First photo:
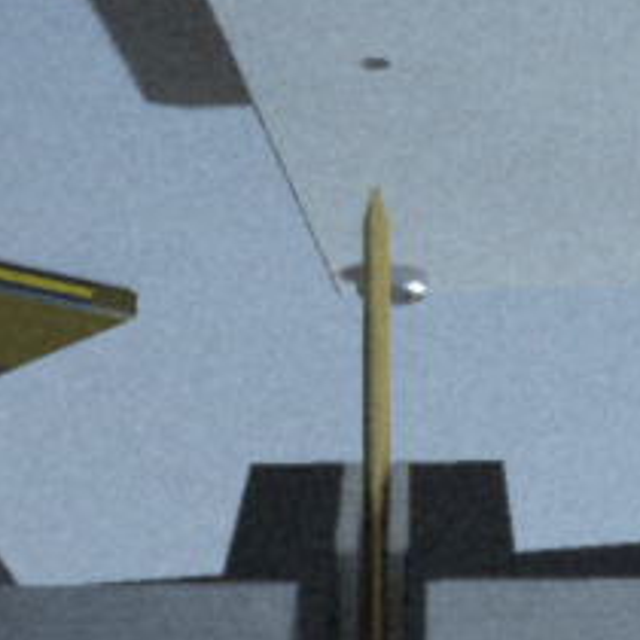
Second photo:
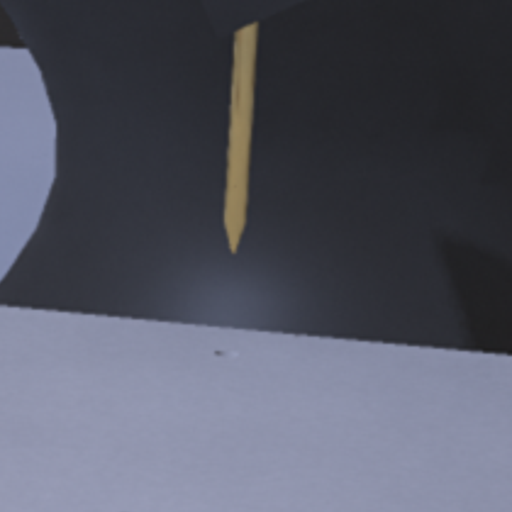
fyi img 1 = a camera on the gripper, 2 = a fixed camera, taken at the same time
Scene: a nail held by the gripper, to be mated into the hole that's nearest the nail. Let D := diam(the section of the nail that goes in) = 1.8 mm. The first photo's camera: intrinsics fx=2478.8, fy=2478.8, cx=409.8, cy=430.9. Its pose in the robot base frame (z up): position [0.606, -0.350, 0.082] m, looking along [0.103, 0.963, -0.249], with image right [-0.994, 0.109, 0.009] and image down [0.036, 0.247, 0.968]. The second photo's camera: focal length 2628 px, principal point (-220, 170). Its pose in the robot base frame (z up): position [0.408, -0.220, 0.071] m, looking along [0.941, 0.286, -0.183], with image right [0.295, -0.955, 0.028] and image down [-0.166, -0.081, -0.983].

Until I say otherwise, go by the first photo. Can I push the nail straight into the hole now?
Yes. It's lined up and straight, so slide it straight in.
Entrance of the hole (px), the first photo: (374, 63)
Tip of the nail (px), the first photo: (375, 186)
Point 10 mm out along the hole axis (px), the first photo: (375, 203)
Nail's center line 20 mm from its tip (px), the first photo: (376, 476)
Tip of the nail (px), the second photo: (233, 252)
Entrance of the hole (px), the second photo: (227, 353)
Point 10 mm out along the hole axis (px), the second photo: (234, 238)
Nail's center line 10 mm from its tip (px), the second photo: (240, 134)
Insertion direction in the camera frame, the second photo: [-0.03, 0.98, 0.18]
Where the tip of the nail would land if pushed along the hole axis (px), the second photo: (227, 353)
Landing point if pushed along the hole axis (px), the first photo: (374, 63)
